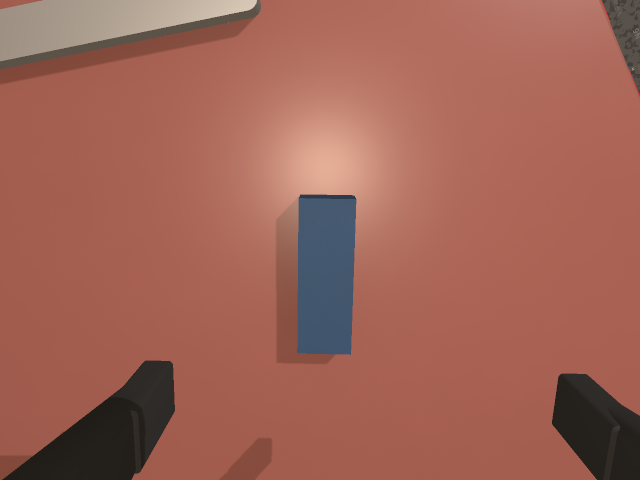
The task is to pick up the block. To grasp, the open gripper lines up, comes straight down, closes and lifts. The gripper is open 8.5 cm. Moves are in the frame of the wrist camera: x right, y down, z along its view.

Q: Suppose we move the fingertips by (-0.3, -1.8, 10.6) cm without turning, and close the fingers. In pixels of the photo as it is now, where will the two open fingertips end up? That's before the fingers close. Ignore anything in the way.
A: (240, 272) and (427, 277)

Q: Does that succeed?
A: Yes
